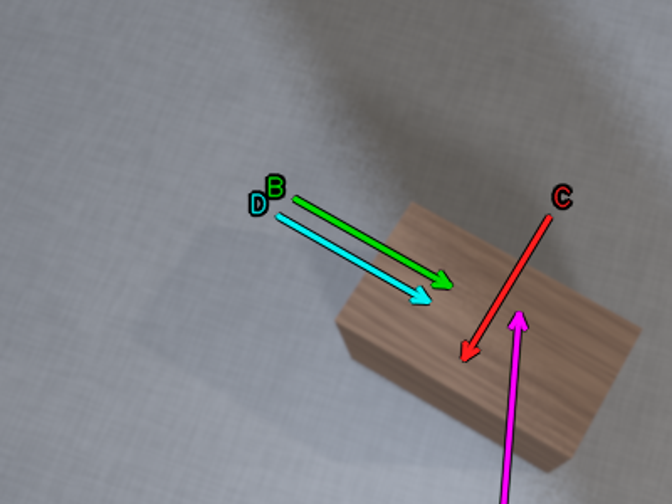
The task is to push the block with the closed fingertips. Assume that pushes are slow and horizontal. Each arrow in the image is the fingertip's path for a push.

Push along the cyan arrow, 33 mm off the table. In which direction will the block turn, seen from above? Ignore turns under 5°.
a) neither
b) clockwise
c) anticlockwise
a
